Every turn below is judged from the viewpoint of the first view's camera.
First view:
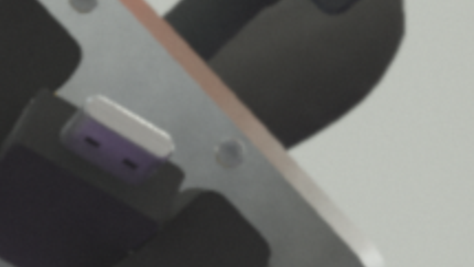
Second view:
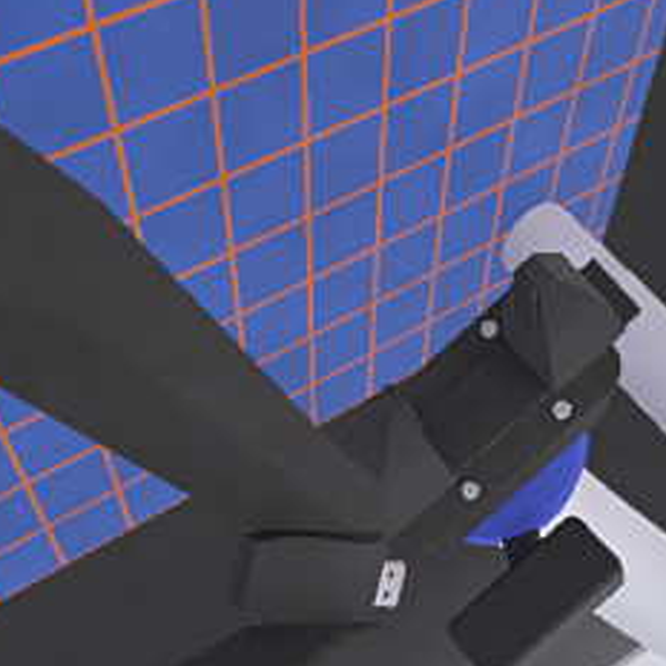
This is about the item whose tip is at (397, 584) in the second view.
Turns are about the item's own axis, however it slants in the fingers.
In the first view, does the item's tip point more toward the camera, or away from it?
toward

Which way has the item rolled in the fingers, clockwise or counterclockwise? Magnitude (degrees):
counterclockwise, 16.5°

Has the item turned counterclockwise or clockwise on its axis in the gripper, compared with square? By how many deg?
counterclockwise, 16.5°
